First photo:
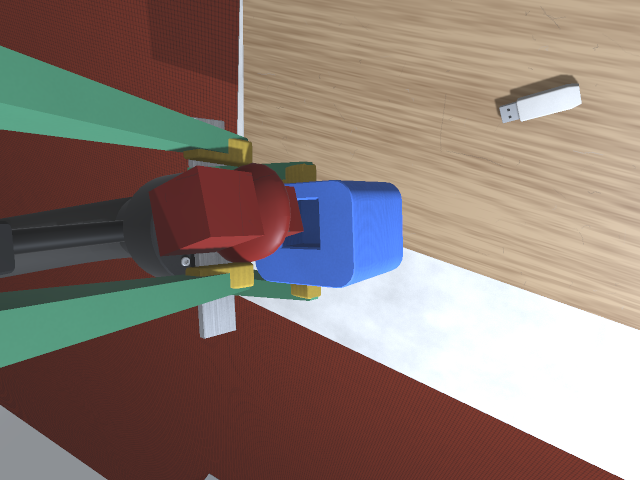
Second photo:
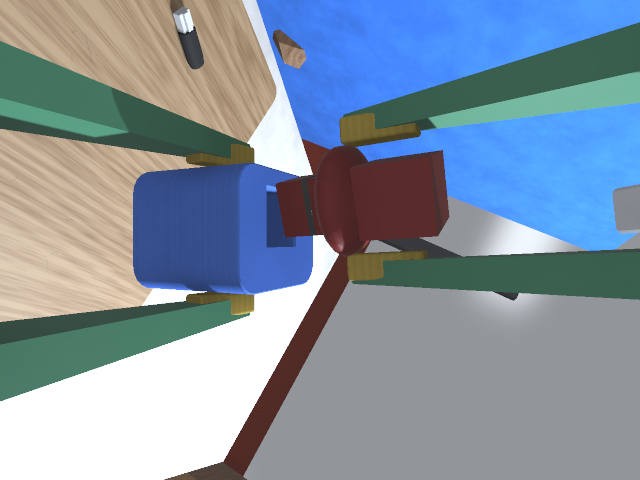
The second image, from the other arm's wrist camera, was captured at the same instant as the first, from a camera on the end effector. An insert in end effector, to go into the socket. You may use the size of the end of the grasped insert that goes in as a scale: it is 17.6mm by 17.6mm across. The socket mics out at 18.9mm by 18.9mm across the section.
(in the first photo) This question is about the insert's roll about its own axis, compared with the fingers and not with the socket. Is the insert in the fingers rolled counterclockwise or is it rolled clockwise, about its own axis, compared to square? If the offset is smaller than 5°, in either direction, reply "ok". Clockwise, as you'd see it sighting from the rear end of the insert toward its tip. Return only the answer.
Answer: counterclockwise

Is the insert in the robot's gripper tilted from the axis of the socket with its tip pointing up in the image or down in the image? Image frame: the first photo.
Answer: down

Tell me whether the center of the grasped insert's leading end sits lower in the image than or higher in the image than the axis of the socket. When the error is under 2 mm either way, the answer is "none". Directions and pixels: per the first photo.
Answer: higher

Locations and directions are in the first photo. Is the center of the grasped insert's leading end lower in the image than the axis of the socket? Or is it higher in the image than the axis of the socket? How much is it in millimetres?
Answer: higher, 3.9 mm

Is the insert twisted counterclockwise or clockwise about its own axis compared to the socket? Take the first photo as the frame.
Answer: counterclockwise

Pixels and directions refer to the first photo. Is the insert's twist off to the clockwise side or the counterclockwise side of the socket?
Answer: counterclockwise

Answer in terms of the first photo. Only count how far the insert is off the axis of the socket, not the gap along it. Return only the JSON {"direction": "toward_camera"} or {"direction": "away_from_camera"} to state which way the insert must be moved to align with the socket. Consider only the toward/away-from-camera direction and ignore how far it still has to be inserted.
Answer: {"direction": "toward_camera"}

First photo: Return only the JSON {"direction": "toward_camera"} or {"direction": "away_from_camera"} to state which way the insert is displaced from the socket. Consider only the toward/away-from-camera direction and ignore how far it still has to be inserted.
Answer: {"direction": "away_from_camera"}

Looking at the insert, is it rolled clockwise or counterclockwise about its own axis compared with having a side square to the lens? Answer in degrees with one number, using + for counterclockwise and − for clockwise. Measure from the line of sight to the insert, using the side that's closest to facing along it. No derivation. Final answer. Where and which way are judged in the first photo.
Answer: 17
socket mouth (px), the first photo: (298, 223)
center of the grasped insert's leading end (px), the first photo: (283, 215)
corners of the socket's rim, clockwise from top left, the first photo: (279, 200), (317, 199), (318, 247), (281, 246)
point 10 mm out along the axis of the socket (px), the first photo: (282, 225)
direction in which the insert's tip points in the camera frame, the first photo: [0.58, -0.03, 0.82]
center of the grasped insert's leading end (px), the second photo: (291, 205)
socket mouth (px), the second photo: (282, 217)
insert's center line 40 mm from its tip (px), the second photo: (410, 193)
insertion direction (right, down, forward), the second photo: [-0.91, 0.00, 0.42]
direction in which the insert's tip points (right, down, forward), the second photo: [-0.91, 0.06, 0.42]
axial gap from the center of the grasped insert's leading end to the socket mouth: 5.7 mm
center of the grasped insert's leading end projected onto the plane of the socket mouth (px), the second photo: (277, 206)
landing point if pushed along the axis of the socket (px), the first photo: (292, 214)

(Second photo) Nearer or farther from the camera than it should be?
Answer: nearer

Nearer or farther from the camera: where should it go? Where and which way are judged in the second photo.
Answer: farther

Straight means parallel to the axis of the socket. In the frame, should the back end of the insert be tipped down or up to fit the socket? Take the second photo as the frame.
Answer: down
